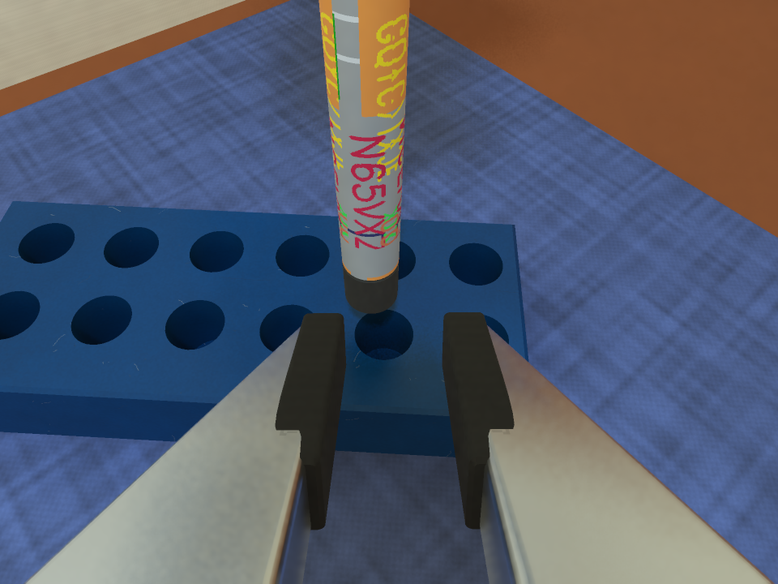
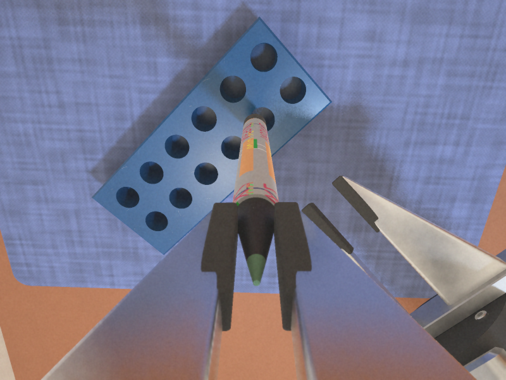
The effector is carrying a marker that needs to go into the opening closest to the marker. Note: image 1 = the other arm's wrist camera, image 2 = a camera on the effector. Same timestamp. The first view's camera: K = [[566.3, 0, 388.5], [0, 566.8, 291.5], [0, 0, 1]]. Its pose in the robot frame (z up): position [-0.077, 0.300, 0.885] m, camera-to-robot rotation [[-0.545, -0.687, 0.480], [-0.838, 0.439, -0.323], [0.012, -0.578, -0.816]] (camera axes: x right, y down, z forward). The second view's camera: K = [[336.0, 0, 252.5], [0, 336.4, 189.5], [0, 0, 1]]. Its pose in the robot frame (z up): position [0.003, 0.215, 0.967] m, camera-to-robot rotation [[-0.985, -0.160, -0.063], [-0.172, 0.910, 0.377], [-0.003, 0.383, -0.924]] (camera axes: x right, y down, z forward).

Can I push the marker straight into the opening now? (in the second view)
No. Shift the marker 4.8 mm right. Then guide it straight in.
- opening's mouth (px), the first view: (383, 333)
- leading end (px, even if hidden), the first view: (371, 293)
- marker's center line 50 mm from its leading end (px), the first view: (367, 141)
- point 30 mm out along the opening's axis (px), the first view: (384, 267)
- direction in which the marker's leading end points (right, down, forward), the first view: [-0.01, 0.58, 0.82]
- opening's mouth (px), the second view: (262, 120)
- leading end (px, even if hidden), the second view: (254, 124)
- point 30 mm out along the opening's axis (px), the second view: (263, 130)
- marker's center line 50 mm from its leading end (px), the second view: (255, 146)
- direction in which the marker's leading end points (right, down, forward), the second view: [0.00, -0.38, 0.92]
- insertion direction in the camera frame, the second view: [0.00, -0.38, 0.92]
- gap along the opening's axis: 14.4 mm
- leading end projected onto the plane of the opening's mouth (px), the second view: (254, 120)
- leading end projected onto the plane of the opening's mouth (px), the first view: (372, 323)
